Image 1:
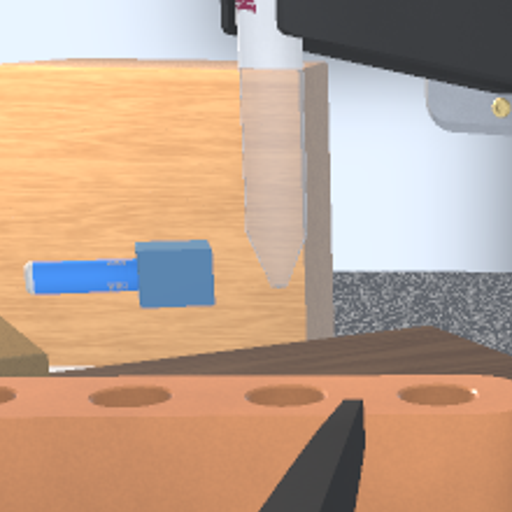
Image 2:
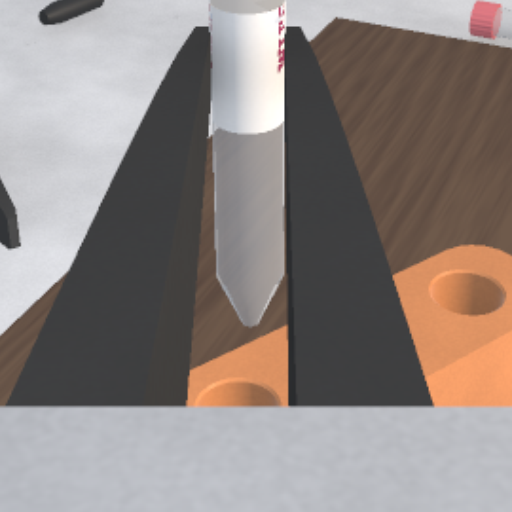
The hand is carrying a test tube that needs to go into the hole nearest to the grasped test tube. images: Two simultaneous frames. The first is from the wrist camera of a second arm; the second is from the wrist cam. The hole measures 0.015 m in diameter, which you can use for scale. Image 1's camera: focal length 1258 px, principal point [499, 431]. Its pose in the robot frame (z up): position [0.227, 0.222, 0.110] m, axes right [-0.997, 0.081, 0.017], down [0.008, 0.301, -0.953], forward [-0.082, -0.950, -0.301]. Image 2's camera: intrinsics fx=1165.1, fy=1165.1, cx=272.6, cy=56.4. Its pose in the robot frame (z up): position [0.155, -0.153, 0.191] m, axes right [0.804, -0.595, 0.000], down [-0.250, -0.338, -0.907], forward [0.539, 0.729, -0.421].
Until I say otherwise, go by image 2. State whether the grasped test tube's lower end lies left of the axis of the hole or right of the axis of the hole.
right
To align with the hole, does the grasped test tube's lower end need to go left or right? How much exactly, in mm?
2 mm left
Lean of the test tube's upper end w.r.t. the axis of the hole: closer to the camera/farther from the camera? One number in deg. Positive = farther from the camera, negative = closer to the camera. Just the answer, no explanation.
0
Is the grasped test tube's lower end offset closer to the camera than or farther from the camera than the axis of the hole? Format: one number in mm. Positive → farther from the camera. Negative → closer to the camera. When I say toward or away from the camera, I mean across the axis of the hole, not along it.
-2
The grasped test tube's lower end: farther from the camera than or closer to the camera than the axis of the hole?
closer
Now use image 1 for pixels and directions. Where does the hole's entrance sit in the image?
[286, 395]
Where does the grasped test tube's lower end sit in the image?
[279, 286]
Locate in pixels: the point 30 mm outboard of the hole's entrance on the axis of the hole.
[280, 240]
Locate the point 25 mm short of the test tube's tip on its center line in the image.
[274, 153]
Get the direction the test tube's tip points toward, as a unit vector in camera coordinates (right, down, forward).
[-0.02, 0.95, 0.30]
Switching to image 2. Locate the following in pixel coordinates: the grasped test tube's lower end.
[250, 321]
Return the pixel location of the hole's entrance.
[237, 407]
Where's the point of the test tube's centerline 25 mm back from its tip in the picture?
[249, 198]
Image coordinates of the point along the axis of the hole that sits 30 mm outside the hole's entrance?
[235, 270]
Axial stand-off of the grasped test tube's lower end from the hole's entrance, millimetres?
21 mm
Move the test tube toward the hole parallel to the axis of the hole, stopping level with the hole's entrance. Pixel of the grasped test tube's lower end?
[251, 414]
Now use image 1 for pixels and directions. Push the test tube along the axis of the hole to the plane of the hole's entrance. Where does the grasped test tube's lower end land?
[282, 390]
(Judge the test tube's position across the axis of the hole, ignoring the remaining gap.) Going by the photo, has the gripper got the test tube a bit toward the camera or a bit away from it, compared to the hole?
A bit away from the camera, 3 mm.
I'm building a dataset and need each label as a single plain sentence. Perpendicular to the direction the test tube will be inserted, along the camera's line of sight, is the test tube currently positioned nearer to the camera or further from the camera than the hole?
It is positioned further from the camera.
